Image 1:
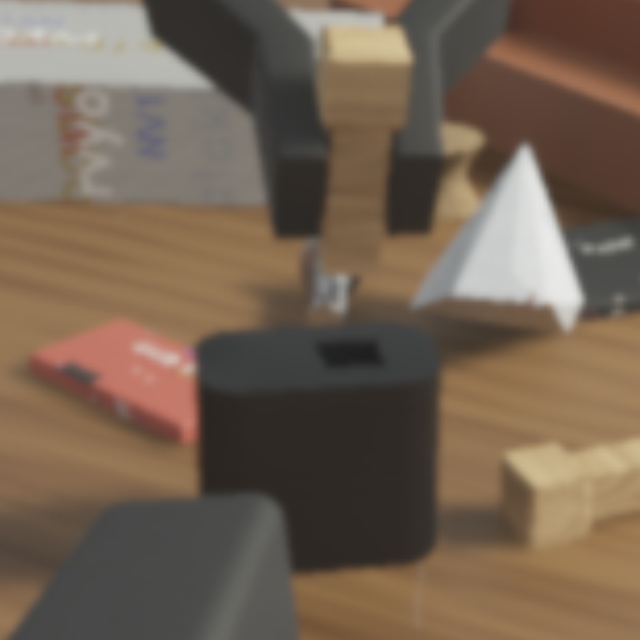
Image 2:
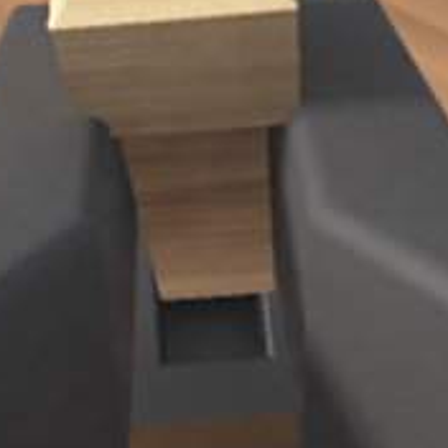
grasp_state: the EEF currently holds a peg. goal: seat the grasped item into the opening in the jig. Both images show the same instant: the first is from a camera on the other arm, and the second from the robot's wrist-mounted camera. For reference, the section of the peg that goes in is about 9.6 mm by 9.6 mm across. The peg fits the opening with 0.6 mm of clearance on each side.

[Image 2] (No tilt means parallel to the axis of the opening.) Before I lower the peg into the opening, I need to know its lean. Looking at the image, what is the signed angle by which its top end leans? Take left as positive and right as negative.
2.8°
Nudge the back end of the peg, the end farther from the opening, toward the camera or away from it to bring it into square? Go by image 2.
Toward the camera
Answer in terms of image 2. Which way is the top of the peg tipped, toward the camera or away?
away
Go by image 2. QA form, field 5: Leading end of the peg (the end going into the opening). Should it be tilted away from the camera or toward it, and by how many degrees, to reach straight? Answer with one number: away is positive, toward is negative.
5.6°
